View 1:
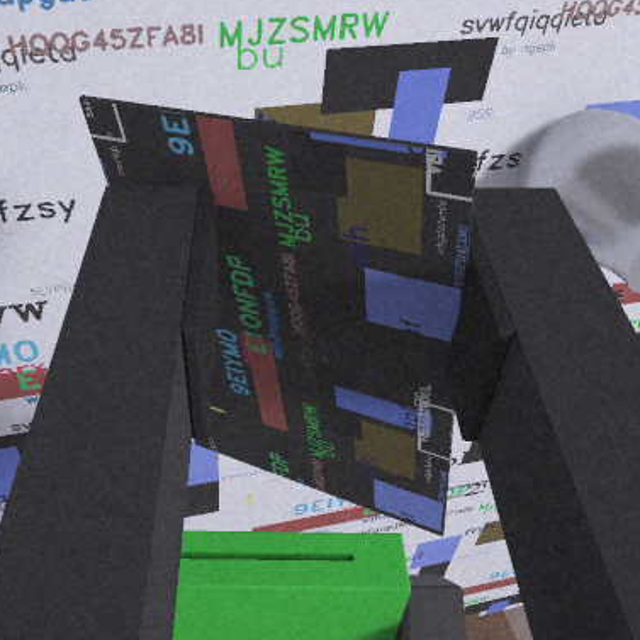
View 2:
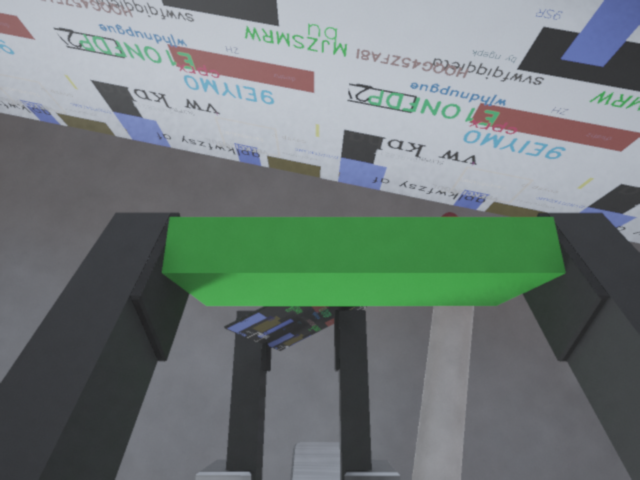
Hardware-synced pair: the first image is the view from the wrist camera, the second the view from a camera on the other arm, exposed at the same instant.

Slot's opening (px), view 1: (231, 555)
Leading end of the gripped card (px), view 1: (310, 485)
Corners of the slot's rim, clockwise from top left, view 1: (112, 550), (349, 553), (350, 560), (111, 557)
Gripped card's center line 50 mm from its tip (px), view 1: (283, 318)
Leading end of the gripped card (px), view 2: (291, 293)
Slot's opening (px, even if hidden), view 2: (340, 283)
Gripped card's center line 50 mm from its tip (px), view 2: (313, 317)
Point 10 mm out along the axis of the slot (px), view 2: (338, 291)
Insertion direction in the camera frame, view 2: [0.00, -0.35, -0.94]
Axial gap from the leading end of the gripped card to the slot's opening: 25 mm
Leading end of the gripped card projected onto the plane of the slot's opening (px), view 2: (285, 274)
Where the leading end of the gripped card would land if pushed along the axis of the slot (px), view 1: (303, 544)

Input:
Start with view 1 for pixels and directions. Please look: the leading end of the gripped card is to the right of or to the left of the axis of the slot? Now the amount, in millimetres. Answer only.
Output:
Right, 16 mm

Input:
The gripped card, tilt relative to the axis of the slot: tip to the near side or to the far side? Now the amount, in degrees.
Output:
Far side, 1 deg

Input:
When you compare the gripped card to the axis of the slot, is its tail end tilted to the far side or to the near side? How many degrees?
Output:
Near side, 1 deg

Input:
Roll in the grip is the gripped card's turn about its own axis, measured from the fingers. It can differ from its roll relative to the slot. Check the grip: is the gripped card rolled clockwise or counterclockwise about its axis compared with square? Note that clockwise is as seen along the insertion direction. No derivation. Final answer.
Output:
Clockwise

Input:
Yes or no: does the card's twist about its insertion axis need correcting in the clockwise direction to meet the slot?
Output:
No

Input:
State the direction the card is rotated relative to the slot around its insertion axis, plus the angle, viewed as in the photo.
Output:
clockwise, 26°

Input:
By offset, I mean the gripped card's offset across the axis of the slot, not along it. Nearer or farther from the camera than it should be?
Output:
farther

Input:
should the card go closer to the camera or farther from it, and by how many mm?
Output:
closer to the camera, 4 mm

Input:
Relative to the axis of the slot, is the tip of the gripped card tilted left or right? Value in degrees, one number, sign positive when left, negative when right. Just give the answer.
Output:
-8

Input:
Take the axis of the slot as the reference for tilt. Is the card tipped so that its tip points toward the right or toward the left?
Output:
Its tip points toward the right.
